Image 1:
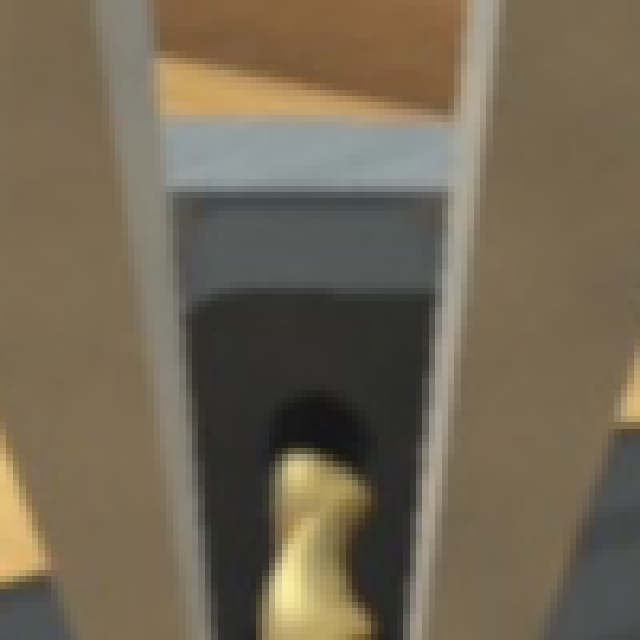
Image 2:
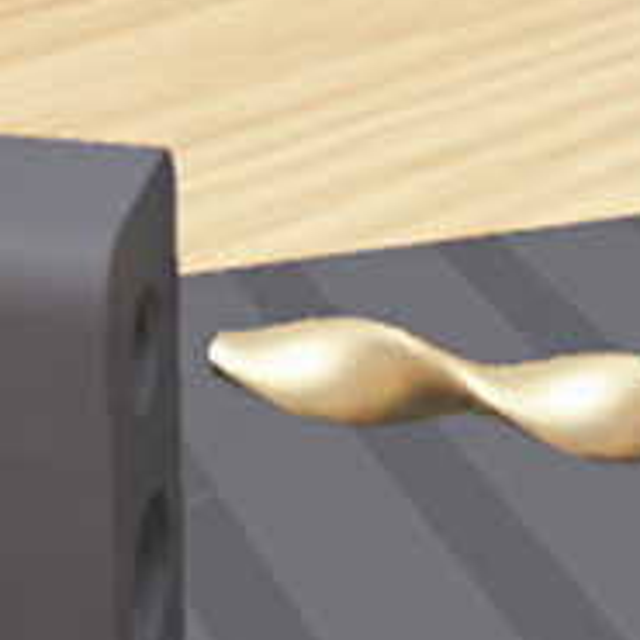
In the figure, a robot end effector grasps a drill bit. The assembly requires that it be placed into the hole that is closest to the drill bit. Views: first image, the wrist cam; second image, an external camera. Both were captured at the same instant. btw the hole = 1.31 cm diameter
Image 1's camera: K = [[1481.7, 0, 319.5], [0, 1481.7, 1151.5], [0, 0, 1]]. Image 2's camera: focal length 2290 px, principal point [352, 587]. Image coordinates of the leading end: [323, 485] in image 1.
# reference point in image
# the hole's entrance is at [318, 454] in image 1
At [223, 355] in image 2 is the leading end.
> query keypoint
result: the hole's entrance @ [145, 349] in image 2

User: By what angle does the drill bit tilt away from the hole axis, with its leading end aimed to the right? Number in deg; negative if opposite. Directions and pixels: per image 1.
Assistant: 4

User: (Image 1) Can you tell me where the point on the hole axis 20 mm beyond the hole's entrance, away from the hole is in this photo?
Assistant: [326, 526]

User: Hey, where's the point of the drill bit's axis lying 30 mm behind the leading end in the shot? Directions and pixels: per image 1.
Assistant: [318, 611]

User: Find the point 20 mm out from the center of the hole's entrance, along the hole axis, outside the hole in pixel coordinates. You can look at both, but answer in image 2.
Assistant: [320, 364]

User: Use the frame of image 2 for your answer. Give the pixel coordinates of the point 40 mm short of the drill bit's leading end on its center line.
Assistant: [574, 403]

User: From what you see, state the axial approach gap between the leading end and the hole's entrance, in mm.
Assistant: 8.9 mm

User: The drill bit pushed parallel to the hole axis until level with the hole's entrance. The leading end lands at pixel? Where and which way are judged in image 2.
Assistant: [145, 348]

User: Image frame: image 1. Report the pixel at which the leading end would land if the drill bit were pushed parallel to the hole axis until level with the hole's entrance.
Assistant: [320, 454]

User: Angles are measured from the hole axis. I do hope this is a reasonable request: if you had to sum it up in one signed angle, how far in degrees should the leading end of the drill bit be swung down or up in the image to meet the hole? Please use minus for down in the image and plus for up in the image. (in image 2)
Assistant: -3°

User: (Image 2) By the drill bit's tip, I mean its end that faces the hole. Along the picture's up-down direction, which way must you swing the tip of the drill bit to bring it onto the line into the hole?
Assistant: Downward
